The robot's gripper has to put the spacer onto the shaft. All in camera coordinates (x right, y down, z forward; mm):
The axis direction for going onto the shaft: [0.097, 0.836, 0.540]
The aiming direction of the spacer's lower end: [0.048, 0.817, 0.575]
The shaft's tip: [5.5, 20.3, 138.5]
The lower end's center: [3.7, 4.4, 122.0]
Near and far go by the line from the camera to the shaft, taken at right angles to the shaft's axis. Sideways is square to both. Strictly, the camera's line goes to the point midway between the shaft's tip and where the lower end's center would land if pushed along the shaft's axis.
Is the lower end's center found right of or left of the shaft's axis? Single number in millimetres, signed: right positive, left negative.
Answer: 0.3
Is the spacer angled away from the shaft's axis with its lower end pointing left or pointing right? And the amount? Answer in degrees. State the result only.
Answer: 3° left
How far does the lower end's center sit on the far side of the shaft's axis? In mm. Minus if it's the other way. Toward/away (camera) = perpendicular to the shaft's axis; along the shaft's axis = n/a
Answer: -5.2
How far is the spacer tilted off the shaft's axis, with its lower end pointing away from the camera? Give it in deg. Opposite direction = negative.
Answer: 2
